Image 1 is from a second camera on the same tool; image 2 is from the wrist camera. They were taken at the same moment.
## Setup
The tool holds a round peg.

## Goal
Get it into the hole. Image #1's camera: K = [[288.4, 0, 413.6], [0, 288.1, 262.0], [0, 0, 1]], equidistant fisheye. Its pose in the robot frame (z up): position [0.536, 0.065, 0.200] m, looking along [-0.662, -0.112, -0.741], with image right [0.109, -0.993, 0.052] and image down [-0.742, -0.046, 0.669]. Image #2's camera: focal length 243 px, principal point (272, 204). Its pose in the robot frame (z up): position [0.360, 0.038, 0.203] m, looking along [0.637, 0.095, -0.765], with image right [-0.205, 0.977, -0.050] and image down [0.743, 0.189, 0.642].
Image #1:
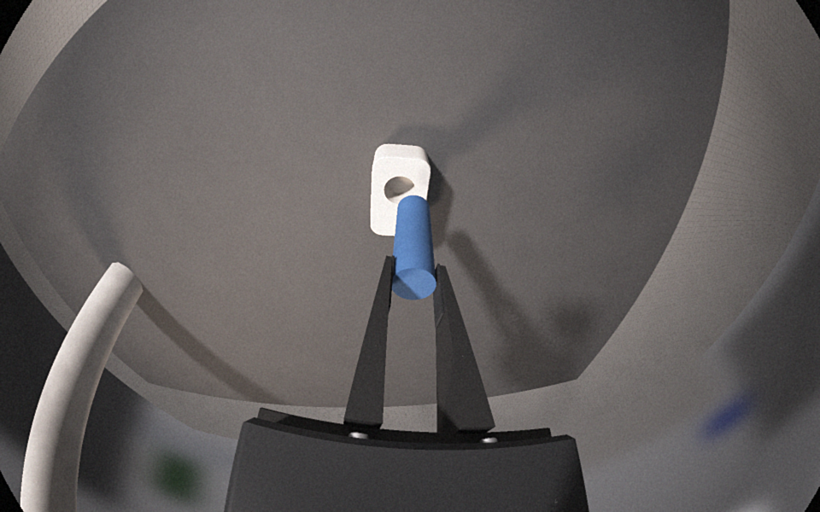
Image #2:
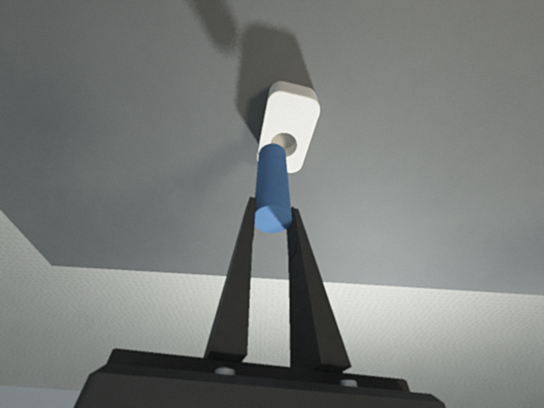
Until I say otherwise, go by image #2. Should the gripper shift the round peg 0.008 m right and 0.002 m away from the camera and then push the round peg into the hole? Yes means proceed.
No. Tilt the round peg's tail end 3° left, pivoting on its tip. Then make that move, and slide it straight in.
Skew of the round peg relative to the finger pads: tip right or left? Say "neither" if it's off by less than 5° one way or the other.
neither
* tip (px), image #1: (413, 209)
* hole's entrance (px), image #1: (399, 190)
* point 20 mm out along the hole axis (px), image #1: (400, 205)
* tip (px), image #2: (272, 156)
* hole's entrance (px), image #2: (283, 145)
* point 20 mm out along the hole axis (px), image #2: (283, 158)
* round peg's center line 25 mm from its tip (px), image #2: (272, 176)
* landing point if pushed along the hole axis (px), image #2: (273, 142)
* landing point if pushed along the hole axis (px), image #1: (411, 192)
